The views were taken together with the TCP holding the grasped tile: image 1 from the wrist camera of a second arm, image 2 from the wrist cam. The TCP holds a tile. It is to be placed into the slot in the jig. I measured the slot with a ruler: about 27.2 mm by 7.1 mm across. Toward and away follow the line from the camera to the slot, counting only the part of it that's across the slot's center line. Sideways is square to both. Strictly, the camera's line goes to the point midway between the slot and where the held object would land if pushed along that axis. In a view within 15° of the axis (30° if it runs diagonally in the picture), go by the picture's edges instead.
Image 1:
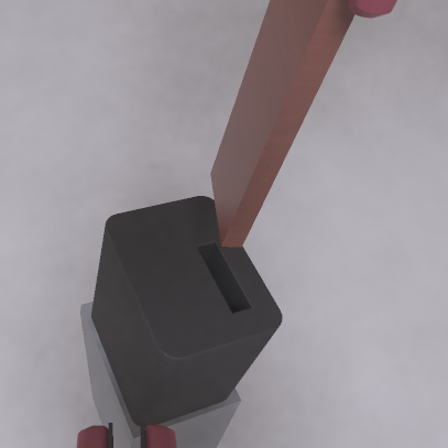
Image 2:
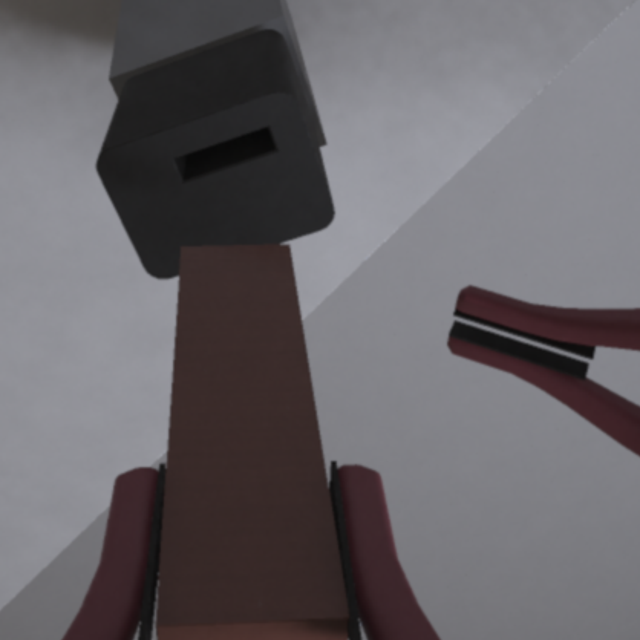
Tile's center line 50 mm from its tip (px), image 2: (242, 393)
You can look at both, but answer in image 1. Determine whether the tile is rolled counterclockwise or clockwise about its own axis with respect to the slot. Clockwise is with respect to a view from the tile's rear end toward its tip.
Clockwise
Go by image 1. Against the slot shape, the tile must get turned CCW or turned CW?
CCW
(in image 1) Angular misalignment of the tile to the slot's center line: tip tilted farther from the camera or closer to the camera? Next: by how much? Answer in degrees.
Farther, 1.4°
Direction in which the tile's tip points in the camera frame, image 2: [-0.04, -0.49, 0.87]
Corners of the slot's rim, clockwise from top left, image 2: (173, 159), (267, 127), (276, 150), (183, 181)
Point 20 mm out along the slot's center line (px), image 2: (224, 186)
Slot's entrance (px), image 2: (224, 154)
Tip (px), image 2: (235, 255)
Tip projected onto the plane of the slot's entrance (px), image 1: (195, 281)
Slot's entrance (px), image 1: (223, 275)
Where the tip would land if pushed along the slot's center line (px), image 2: (235, 188)
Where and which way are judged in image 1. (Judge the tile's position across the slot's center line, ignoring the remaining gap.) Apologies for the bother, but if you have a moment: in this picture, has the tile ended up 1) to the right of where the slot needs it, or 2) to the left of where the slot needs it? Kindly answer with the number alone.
2
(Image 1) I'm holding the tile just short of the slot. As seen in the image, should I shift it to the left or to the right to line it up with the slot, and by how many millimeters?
To the right, 7.8 mm
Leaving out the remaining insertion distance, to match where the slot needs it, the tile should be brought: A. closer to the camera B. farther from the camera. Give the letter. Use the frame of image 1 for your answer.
B
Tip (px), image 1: (225, 209)
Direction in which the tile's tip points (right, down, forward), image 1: [-0.12, 0.55, 0.83]
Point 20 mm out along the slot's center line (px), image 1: (241, 239)
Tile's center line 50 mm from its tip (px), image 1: (287, 57)
